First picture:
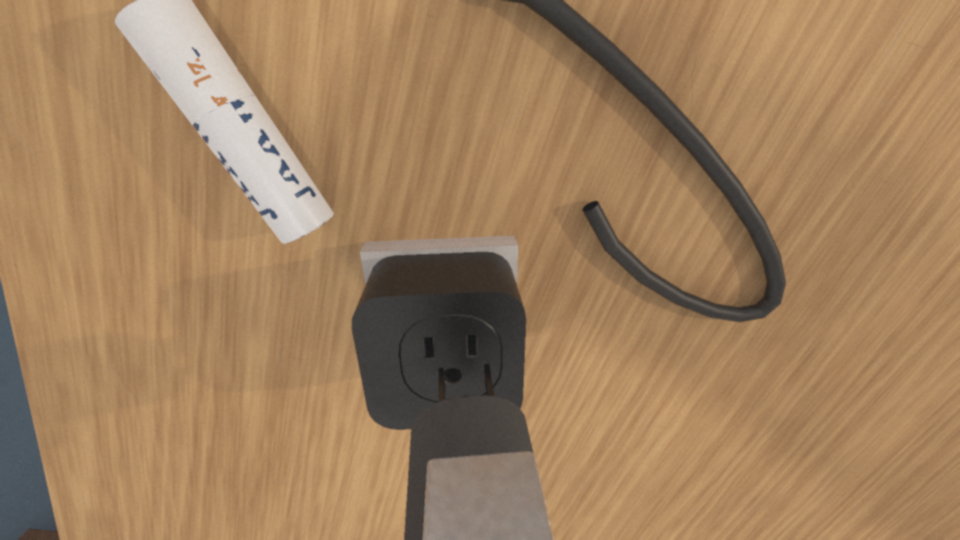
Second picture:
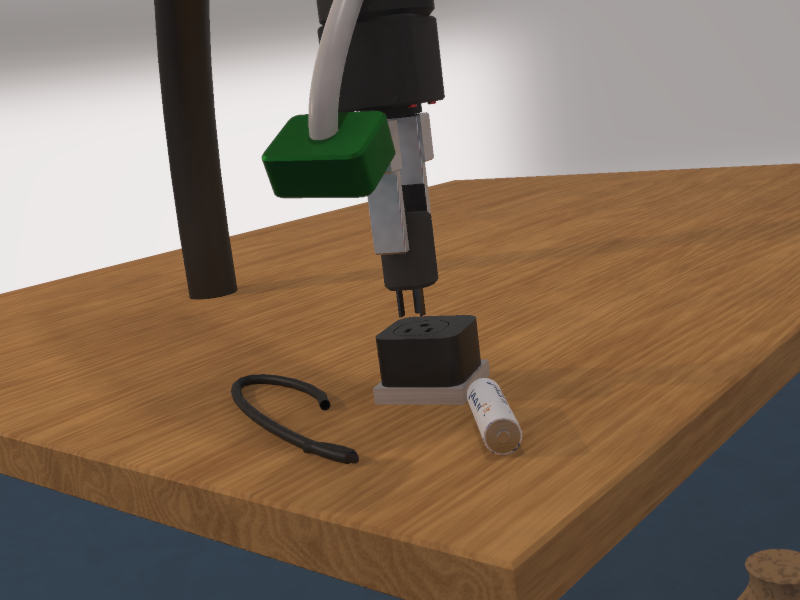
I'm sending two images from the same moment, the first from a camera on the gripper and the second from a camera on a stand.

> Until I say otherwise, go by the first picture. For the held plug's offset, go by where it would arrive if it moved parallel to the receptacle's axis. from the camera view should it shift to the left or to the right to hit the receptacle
to the left
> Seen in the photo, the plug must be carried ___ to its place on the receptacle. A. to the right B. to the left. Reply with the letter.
B
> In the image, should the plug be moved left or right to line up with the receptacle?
Left
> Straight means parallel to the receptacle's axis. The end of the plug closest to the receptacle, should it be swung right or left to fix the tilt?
It should be swung right.
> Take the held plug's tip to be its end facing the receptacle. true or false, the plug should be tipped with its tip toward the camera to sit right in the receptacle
false
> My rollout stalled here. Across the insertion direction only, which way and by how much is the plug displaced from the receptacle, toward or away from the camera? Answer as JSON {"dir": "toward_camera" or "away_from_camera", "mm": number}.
{"dir": "away_from_camera", "mm": 3.3}
